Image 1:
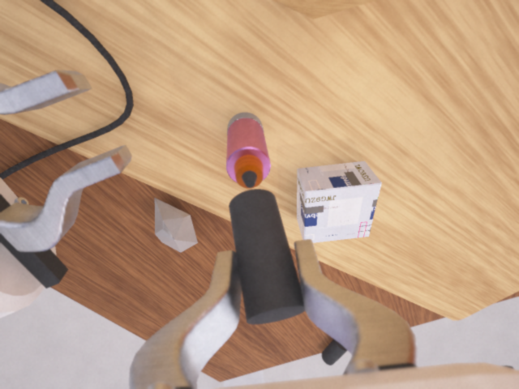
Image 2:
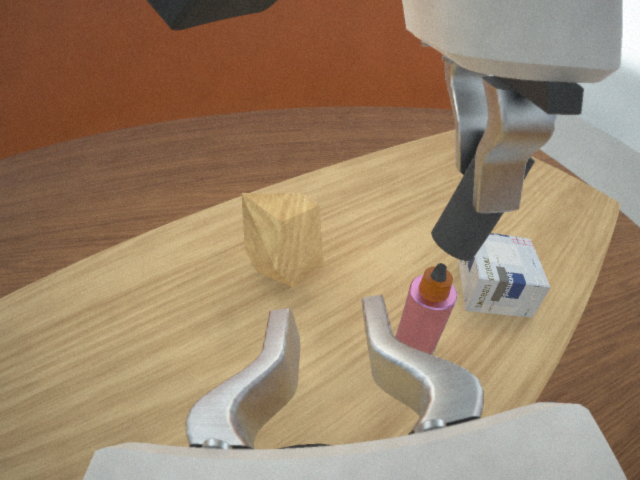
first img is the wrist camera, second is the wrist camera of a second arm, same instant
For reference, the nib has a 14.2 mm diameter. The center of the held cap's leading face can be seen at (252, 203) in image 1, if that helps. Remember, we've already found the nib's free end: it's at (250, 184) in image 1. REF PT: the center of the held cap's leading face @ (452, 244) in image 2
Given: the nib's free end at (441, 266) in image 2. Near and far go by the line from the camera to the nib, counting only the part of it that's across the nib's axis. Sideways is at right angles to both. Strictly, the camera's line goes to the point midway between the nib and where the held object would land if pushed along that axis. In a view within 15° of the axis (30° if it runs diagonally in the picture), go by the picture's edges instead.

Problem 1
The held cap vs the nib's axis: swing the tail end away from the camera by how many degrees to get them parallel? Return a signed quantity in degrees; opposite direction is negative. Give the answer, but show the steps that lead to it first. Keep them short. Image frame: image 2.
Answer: Leading end at (452, 244)
10 mm back along its center line: (465, 224)
If it were straight, that would be at (458, 223)
The difference has a component of 2.4 px away from the camera
At about 1.37 px/mm, that's 2.4 / 1.37 = 1.8 mm
Its tail end leans asin(1.8 / 10) = 10° that way, so its leading end points toward the camera
=> -10
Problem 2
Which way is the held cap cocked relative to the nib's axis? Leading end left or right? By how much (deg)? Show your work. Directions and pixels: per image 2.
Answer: Leading end at (452, 244)
10 mm back along its center line: (465, 224)
If it were straight, that would be at (458, 223)
The difference has a component of 6.8 px right
At about 2.62 px/mm, that's 6.8 / 2.62 = 2.6 mm
Its tail end leans asin(2.6 / 10) = 15° that way, so its leading end points left
=> 15° left
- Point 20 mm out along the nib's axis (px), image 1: (252, 213)
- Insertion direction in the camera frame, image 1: [-0.08, -0.60, 0.79]
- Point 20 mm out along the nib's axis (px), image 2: (453, 226)
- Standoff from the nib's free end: 11.6 mm
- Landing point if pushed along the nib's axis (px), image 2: (445, 266)
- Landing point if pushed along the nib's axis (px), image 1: (250, 186)
